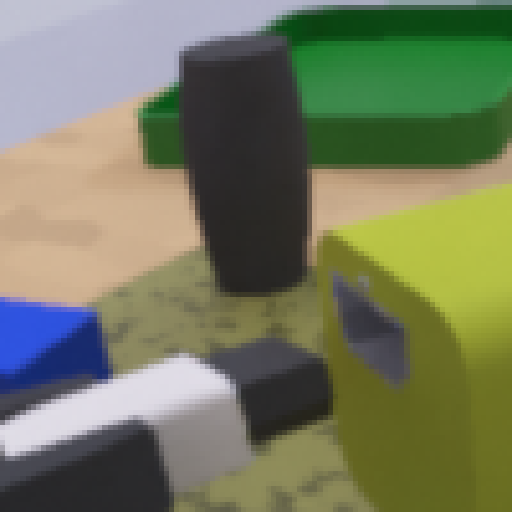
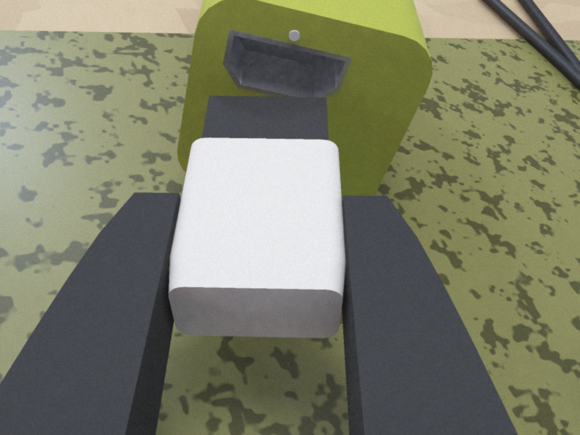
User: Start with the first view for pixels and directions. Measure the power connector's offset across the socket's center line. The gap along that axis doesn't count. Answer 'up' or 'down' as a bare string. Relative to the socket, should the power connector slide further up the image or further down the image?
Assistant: up

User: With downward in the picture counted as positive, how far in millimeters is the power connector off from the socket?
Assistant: +3 mm

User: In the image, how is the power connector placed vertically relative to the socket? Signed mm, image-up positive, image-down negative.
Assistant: -3 mm

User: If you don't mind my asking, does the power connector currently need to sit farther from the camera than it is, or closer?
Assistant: closer
